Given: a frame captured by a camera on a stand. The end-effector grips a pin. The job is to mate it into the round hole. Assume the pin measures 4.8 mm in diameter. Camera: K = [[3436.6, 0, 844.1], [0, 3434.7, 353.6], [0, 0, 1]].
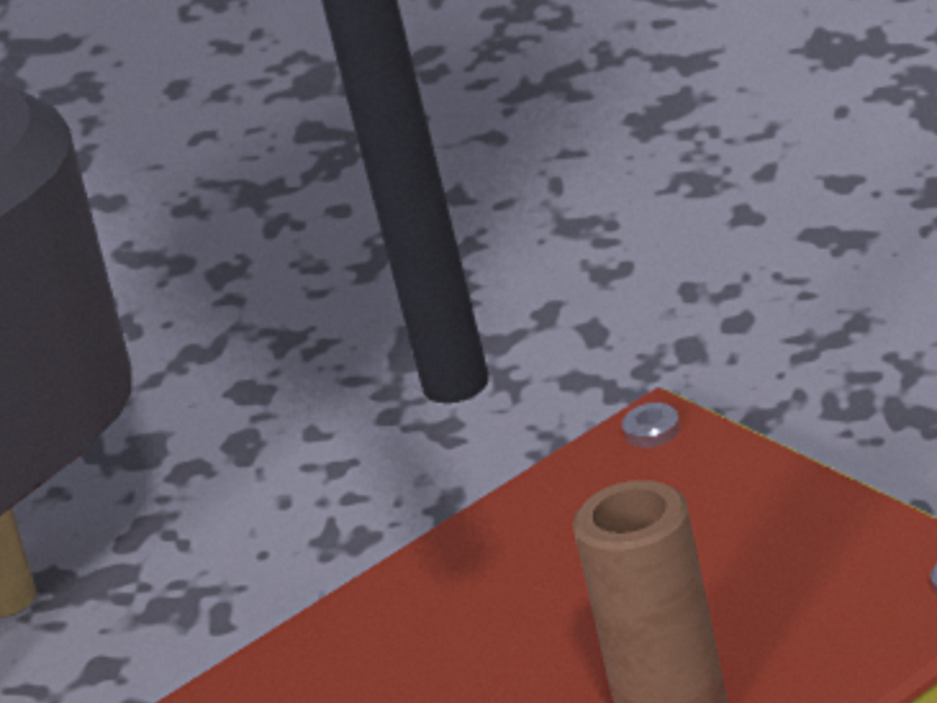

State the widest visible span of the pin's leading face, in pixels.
68 px
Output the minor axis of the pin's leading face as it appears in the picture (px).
38 px
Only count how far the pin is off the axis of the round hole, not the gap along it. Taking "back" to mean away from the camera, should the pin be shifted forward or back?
forward
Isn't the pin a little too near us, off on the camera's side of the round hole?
No
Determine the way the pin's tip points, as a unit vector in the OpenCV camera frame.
[0.13, 0.80, 0.58]
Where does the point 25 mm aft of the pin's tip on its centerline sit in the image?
(379, 79)
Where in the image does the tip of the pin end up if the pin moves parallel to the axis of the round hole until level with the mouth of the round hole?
(486, 508)
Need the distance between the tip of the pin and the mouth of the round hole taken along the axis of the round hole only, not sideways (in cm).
1.08 cm
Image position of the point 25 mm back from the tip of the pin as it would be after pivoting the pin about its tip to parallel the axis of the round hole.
(378, 68)
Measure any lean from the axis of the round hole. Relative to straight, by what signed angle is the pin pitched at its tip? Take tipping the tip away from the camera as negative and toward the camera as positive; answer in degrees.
-3°
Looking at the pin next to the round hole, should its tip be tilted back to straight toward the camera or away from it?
Its tip should be tilted back toward the camera.
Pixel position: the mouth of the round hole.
(629, 510)
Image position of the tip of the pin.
(455, 382)
